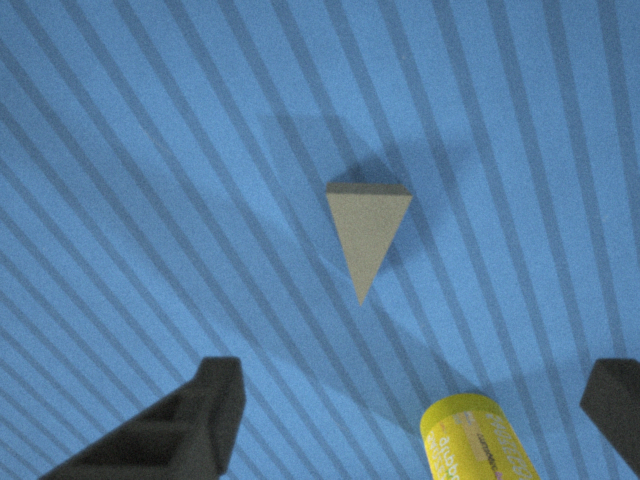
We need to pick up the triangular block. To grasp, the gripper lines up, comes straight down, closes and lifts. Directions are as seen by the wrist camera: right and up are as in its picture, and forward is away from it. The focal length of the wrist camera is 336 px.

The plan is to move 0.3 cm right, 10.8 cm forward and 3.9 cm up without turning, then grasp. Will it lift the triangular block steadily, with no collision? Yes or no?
Yes

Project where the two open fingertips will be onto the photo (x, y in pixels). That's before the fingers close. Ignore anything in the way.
(293, 228) and (434, 226)

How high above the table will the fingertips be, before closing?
1.2 cm

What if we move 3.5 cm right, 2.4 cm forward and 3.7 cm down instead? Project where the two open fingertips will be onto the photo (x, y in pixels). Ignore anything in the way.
(376, 467) and (638, 471)

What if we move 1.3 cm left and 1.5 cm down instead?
(187, 443) and (526, 447)
